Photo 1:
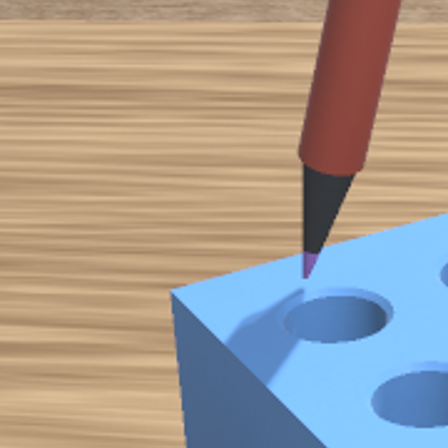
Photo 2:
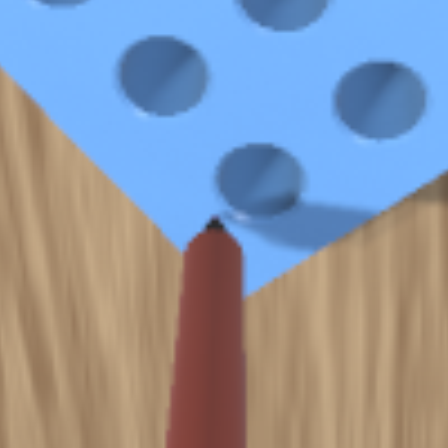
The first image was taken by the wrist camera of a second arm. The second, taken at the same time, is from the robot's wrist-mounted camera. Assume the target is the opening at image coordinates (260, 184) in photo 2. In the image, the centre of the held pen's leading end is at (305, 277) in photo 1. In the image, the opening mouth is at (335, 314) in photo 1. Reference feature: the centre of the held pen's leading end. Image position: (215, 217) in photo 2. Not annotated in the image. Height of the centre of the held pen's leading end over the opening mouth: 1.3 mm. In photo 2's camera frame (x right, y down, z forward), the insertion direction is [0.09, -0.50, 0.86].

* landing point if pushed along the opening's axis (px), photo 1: (306, 287)
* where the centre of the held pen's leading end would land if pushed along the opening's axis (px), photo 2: (216, 212)
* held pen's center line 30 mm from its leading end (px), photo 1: (355, 44)
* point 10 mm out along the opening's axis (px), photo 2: (256, 225)
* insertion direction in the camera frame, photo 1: [0.05, 0.91, 0.41]

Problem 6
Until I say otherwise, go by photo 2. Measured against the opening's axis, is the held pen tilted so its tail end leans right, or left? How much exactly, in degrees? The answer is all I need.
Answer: right, 2°

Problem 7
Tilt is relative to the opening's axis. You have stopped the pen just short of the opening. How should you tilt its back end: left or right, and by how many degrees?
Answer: Left, 2°

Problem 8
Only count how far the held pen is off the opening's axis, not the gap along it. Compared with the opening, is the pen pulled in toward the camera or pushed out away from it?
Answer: Pushed out

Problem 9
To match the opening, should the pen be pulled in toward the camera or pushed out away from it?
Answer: Pulled in
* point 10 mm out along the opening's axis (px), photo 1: (330, 233)
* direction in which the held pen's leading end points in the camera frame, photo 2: [0.04, -0.27, 0.96]
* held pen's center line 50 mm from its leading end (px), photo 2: (209, 371)

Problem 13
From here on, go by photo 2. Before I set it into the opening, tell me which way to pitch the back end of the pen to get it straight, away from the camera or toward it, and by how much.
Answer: Away from the camera by 15°

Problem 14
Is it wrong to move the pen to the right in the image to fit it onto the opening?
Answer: No

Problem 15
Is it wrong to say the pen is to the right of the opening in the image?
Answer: Yes
